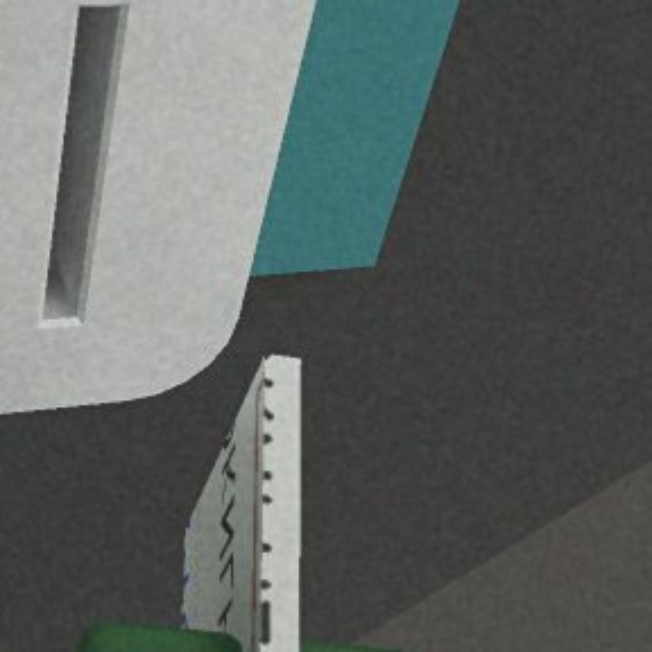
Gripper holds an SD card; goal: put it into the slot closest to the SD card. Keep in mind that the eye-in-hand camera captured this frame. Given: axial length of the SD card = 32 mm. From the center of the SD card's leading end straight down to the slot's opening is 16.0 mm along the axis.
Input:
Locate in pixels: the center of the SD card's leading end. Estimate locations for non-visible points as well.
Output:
(237, 450)
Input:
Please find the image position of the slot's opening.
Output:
(79, 181)
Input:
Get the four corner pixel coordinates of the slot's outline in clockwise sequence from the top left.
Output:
(80, 11), (122, 10), (78, 321), (43, 324)
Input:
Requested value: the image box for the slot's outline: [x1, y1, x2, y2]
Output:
[43, 10, 122, 324]
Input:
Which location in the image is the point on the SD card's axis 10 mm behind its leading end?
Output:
(234, 593)
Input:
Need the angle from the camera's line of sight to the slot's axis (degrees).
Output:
42°
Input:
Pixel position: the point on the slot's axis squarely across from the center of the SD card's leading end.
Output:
(148, 359)
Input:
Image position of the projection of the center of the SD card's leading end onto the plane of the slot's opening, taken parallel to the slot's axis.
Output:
(167, 279)
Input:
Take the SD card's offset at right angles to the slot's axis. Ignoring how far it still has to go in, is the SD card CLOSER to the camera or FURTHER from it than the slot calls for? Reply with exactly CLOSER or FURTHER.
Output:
FURTHER
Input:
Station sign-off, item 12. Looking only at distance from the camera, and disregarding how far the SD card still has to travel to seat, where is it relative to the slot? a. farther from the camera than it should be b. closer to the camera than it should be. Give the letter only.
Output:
a
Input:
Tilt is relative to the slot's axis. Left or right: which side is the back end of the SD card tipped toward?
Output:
Left
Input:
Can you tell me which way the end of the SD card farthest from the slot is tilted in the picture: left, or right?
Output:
Left
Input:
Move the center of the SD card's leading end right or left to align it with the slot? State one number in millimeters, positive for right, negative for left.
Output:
-3
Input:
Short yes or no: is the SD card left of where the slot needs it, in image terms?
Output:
No
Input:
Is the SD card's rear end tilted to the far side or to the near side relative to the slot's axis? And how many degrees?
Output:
Far side, 8°
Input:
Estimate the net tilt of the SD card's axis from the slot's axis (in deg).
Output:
22°
